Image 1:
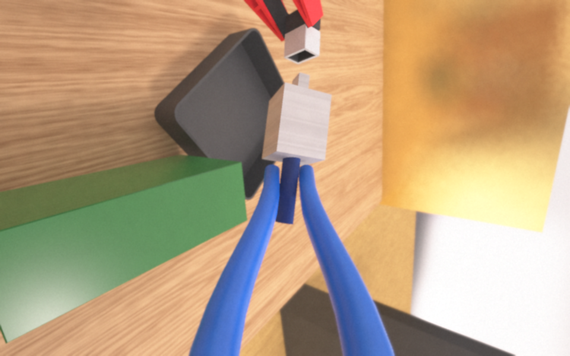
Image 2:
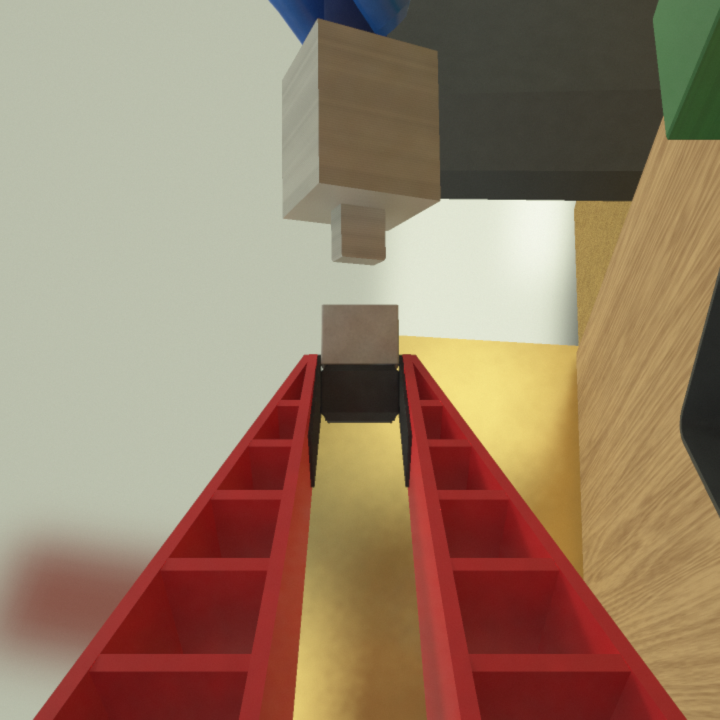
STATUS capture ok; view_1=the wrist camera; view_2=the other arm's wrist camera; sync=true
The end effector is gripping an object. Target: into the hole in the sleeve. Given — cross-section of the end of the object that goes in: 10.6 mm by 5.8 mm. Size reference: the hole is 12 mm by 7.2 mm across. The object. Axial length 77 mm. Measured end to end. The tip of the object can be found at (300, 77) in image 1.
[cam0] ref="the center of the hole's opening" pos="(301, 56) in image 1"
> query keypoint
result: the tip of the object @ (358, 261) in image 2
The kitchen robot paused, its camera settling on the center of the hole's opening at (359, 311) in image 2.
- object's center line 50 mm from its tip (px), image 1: (290, 170)
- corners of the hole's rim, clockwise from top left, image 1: (288, 57), (304, 50), (314, 55), (298, 62)
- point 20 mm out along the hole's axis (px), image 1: (299, 93)
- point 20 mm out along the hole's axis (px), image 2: (359, 224)
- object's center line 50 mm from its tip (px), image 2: (356, 42)
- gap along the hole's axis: 11.4 mm
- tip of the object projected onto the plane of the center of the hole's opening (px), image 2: (358, 311)
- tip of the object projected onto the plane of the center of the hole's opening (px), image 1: (301, 56)
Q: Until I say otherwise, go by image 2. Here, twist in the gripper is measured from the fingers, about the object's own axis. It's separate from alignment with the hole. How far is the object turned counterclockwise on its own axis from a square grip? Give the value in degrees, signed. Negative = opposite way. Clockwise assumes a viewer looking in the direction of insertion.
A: -19
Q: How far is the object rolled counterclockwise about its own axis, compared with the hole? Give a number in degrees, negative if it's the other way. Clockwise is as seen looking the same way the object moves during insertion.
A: 24
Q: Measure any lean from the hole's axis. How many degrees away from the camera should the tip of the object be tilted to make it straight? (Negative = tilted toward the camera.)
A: -6°
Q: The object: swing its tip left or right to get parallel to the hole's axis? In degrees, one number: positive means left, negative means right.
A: 1
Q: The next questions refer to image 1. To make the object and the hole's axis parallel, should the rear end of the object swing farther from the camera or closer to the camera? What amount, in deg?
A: farther, 5°
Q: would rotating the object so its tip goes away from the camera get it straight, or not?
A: no
